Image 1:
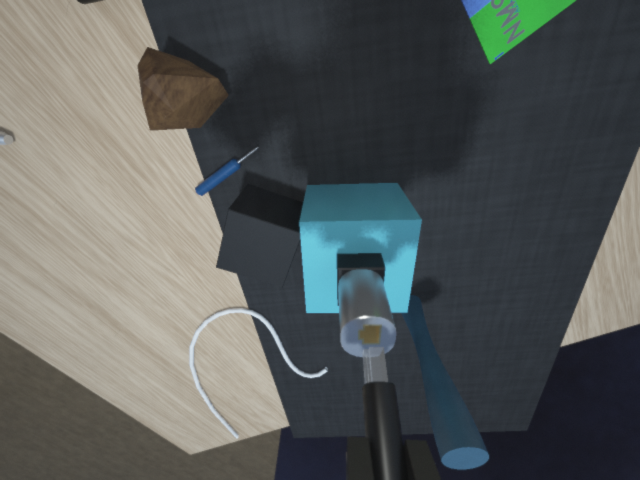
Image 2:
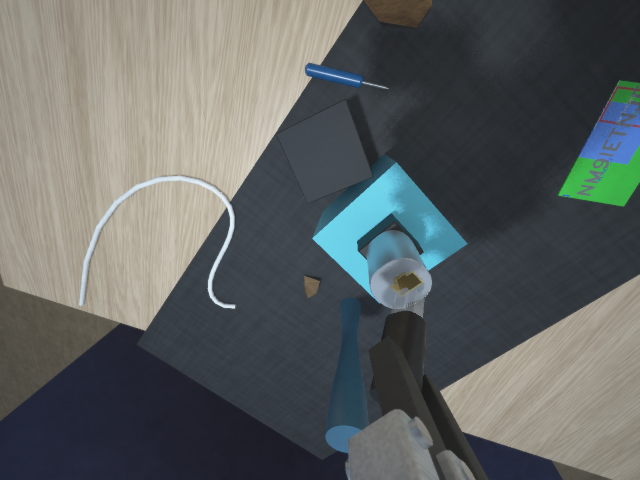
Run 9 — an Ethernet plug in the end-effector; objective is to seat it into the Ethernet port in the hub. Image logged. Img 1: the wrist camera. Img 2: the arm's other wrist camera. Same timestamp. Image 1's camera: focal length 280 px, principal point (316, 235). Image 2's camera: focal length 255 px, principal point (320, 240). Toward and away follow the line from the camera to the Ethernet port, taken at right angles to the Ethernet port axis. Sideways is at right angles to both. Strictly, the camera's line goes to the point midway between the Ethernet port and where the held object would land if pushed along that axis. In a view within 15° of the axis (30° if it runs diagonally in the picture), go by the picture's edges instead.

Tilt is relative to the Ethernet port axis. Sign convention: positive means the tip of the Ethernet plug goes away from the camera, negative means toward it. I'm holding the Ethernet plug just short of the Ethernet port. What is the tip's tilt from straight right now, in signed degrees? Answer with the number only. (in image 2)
-8

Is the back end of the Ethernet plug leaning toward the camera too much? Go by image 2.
No

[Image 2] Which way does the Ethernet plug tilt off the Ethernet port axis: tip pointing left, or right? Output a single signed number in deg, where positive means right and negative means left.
19

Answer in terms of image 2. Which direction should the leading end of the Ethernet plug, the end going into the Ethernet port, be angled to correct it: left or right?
left
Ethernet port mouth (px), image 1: (371, 334)
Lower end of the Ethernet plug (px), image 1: (374, 351)
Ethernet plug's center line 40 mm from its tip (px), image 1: (385, 458)
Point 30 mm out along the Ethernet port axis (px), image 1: (381, 392)
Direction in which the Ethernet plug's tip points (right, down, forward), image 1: [0.03, -0.76, 0.65]
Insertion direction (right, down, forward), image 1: [0.04, -0.49, 0.87]
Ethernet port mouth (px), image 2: (406, 284)
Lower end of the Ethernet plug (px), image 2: (409, 296)
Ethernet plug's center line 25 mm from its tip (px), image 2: (402, 342)
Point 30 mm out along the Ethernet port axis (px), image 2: (421, 325)
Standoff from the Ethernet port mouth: 9 mm
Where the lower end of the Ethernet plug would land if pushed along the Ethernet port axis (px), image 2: (405, 285)
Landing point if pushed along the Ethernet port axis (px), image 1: (372, 335)

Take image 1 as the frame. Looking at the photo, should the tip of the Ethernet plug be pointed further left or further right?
It should be pointed further left.

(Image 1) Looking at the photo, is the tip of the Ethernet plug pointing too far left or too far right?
It's pointing too far right.
